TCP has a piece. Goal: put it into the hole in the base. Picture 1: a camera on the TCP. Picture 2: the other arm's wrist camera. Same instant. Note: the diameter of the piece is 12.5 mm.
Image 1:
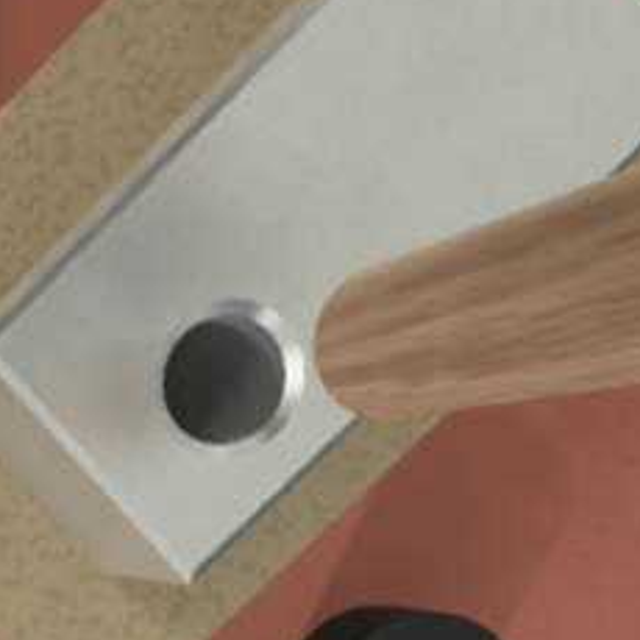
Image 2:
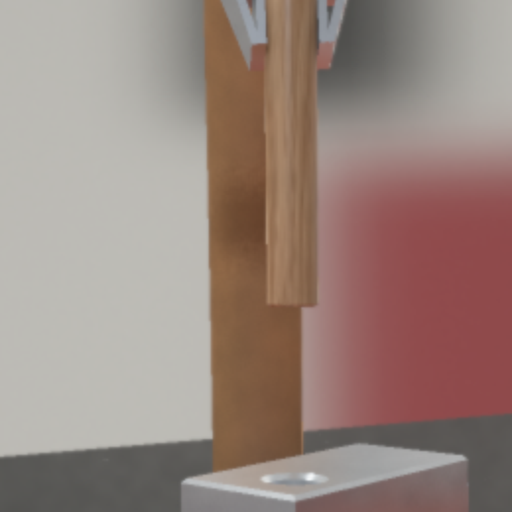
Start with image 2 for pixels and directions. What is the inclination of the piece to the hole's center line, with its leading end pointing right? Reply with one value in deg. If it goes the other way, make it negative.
0
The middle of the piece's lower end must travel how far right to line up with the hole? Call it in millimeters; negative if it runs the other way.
0.0
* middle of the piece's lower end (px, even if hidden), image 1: (383, 341)
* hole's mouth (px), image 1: (228, 379)
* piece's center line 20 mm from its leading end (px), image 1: (496, 312)
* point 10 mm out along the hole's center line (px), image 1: (258, 371)
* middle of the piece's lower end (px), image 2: (292, 306)
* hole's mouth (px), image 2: (294, 478)
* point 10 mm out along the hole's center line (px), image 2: (294, 438)
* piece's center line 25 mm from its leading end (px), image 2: (291, 202)
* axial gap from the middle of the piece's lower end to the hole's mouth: 42.3 mm
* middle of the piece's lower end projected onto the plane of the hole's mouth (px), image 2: (294, 479)
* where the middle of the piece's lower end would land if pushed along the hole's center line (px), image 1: (227, 381)
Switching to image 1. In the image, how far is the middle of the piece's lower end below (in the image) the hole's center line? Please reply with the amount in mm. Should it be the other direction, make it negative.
+0.2
